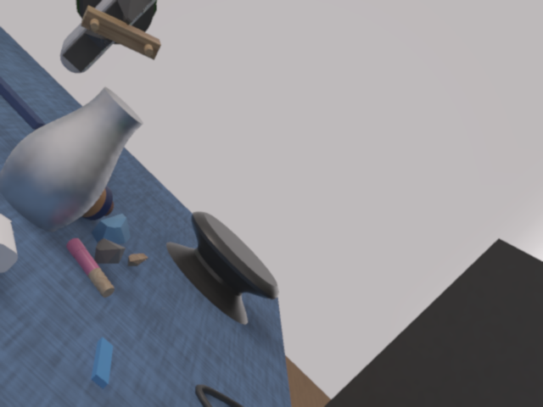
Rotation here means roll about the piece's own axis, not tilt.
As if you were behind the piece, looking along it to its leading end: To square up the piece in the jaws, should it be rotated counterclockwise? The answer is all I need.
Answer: Yes
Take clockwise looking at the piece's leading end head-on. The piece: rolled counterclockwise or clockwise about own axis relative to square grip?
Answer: Counterclockwise
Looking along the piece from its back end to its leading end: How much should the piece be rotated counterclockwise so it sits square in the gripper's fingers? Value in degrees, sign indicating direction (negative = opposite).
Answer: 19
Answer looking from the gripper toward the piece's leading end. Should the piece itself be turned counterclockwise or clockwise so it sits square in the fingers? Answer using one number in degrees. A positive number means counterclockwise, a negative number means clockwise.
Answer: 19
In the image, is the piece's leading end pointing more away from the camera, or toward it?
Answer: Toward
